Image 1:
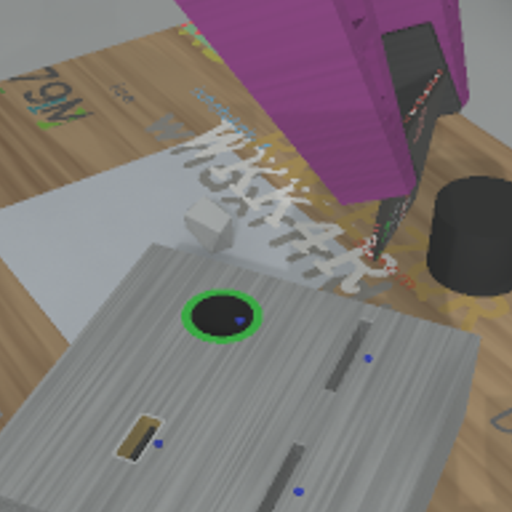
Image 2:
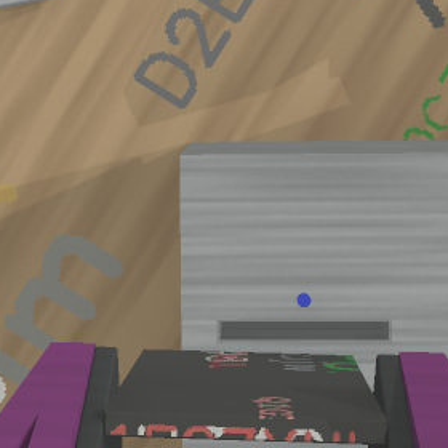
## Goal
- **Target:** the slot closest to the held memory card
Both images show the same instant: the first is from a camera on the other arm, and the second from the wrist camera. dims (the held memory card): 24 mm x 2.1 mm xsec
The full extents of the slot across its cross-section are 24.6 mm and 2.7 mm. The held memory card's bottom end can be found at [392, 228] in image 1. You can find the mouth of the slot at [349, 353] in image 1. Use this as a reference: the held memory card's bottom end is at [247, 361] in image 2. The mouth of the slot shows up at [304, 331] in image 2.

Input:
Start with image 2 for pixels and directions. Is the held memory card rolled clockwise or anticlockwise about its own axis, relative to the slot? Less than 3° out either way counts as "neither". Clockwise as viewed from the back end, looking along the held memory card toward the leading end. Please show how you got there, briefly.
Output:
Across its leading end, its midline runs from [143, 358] to [352, 364]
Matched to the slot, that would run from [143, 361] to [352, 361]
So it's rolled about 2° clockwise
So: neither
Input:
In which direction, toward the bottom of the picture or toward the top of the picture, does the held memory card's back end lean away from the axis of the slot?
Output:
Up
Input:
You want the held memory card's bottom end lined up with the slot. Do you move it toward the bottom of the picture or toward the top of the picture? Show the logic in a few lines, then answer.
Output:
Leading end at [247, 361], slot at [304, 331]
Gap along the axis ≈ 31.1 mm
Pushed straight in, it lands at [249, 301]
Its miss has a component of 29.5 px toward the top of the picture
Scale that way ≈ 6.91 px/mm
Offset = 29.5 / 6.91 = 4.3 mm
So: Down
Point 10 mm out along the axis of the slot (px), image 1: [352, 320]
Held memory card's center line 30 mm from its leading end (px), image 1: [422, 107]
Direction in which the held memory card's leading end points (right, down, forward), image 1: [-0.08, 0.68, 0.72]
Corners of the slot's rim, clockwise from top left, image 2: [219, 322], [389, 321], [389, 340], [219, 340]
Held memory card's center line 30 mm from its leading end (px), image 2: [244, 422]
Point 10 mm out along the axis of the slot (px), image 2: [307, 349]
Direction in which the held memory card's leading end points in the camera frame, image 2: [0.03, 0.11, 0.99]
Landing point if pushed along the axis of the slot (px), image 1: [378, 336]
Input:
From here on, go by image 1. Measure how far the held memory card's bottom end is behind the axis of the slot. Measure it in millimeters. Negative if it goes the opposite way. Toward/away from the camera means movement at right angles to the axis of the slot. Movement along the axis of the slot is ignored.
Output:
6.5
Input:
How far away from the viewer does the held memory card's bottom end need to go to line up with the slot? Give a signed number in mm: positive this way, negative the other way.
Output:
-6.5
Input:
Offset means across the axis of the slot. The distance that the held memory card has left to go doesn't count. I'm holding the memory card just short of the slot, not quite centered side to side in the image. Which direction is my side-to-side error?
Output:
Rightward.
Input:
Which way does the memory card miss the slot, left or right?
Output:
right
